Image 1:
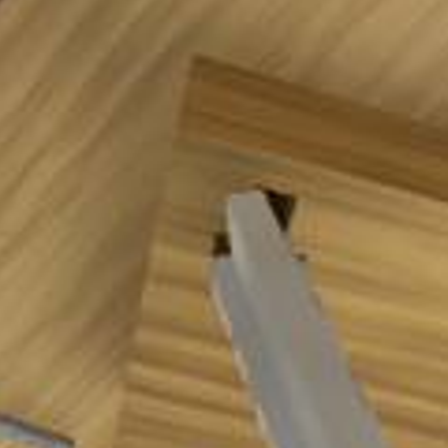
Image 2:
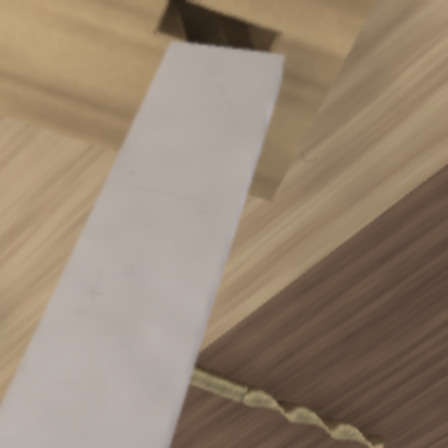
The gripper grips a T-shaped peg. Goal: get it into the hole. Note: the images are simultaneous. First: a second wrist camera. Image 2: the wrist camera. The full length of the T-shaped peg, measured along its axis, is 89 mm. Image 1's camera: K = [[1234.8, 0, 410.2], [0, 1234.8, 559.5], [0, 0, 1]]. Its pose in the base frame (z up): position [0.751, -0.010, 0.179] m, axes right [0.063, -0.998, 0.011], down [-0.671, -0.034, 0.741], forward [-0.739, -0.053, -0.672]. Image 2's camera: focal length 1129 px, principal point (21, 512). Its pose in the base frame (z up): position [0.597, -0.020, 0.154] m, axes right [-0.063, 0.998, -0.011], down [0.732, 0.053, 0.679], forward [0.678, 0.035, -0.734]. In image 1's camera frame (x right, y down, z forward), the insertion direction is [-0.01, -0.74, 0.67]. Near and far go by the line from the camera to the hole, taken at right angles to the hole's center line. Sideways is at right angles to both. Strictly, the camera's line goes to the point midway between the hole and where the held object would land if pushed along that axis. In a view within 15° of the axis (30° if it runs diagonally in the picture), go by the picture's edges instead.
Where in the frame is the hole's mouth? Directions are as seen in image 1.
(265, 232)
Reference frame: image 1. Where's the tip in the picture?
(247, 232)
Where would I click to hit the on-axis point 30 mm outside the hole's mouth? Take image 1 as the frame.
(250, 362)
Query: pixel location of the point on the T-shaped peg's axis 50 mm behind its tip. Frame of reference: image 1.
(333, 434)
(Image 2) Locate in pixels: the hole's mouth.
(201, 71)
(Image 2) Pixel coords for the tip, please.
(222, 98)
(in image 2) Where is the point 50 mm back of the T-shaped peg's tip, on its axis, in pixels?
(121, 367)
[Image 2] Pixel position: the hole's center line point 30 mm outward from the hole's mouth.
(233, 191)
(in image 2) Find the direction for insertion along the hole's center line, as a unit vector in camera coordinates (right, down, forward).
[0.01, -0.68, 0.73]
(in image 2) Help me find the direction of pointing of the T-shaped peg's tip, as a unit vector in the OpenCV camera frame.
[0.29, -0.71, 0.64]
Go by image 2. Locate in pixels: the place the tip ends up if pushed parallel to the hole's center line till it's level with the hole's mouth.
(218, 87)
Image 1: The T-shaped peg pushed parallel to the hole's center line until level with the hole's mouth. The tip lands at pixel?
(248, 220)
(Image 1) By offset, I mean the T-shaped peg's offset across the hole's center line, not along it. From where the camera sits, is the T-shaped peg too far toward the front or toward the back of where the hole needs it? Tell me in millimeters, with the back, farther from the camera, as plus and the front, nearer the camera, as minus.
-1 mm
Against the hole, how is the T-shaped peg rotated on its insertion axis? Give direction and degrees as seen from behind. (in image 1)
Anticlockwise 18°
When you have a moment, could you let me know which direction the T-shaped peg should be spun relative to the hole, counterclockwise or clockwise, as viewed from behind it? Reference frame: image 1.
Clockwise
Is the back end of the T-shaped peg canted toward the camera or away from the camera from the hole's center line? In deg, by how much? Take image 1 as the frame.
toward, 8°
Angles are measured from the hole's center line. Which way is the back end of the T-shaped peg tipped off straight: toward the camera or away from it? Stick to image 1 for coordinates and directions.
The back end is tipped toward the camera.
